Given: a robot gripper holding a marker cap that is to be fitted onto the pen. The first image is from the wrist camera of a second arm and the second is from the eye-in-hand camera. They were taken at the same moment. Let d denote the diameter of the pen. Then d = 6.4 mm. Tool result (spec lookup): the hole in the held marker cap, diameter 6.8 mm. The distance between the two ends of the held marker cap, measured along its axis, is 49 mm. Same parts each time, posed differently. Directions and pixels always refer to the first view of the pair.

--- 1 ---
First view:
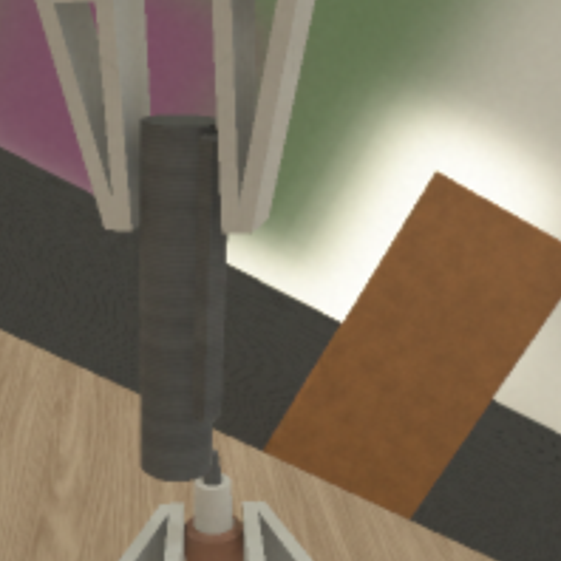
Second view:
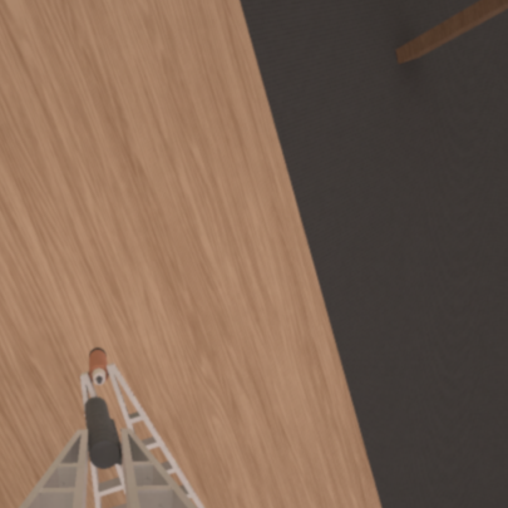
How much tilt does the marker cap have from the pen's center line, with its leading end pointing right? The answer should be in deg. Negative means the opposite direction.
-3
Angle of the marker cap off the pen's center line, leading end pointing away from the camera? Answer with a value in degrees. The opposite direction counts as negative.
1
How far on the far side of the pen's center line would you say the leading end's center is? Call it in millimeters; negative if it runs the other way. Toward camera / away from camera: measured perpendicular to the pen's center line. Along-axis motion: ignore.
-9.7
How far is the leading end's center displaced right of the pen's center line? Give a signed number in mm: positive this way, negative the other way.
-5.5
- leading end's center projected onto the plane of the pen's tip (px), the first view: (176, 482)
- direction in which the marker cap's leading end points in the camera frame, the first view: [-0.02, 0.92, 0.39]

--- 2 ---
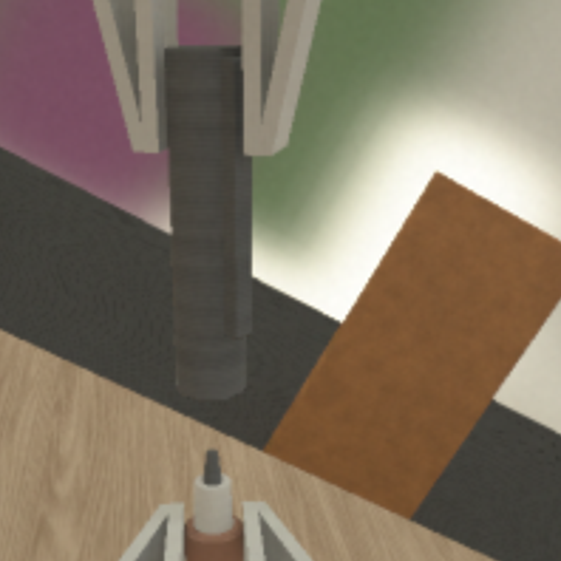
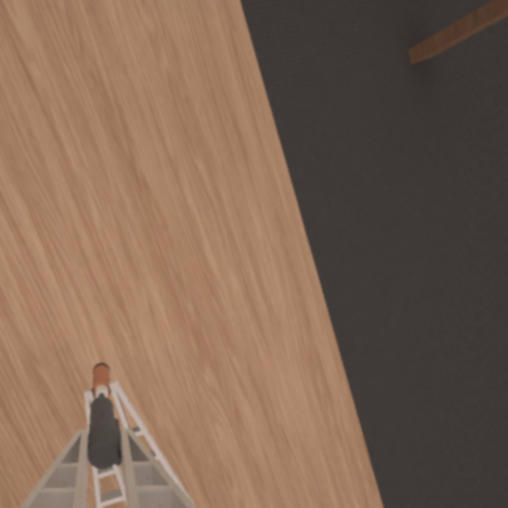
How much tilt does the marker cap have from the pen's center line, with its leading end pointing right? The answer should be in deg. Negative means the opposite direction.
0
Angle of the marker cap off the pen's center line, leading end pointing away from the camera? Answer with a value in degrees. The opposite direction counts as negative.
0
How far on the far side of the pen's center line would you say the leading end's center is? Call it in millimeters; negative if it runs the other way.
0.0
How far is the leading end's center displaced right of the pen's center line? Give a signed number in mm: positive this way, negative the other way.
0.0
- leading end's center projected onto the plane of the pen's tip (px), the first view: (212, 451)
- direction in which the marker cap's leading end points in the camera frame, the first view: [0.03, 0.93, 0.37]

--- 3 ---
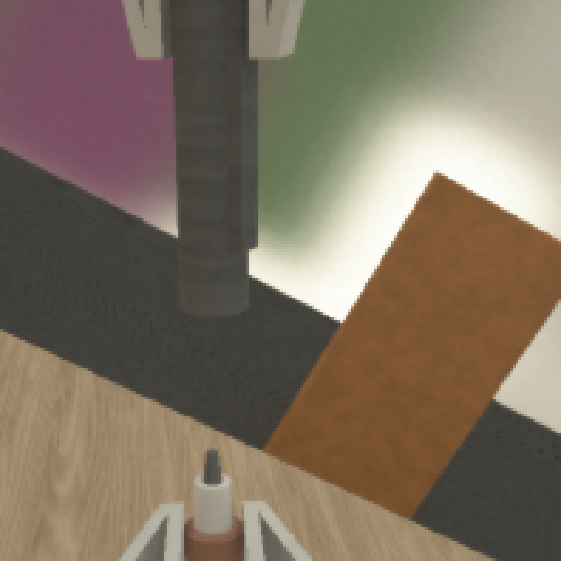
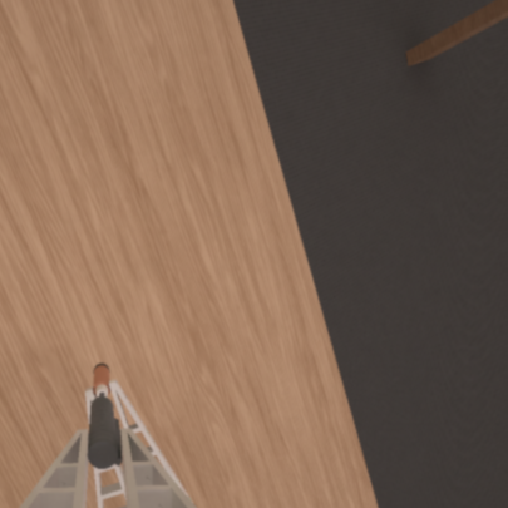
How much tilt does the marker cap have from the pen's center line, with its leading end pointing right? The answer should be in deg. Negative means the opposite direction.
0
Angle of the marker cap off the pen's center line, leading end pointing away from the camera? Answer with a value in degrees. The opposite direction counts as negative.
0
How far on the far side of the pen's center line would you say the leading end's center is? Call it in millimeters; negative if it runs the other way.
3.1
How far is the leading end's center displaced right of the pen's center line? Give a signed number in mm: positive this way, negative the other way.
0.9
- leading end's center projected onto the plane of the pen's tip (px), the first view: (217, 442)
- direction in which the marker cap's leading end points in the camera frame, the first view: [0.03, 0.93, 0.37]
